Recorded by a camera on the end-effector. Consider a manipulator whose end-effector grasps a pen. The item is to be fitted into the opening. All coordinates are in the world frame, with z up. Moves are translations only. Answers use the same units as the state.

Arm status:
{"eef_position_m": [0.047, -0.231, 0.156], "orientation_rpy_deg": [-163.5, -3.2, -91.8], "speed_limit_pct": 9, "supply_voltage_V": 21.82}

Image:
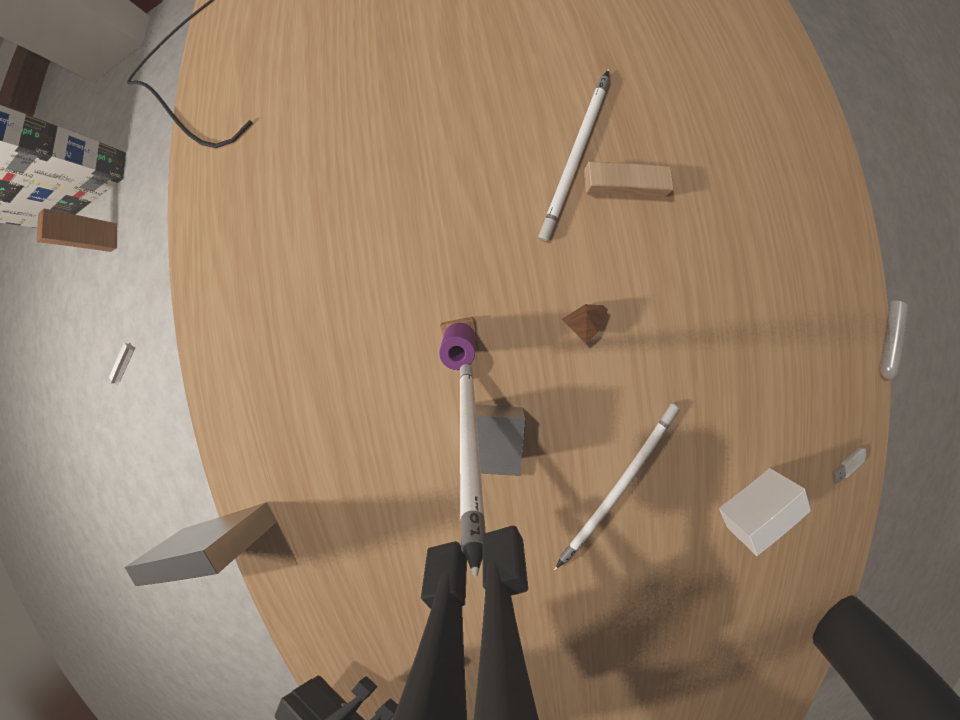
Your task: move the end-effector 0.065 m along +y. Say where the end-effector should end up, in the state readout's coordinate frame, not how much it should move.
[0.047, -0.166, 0.156]
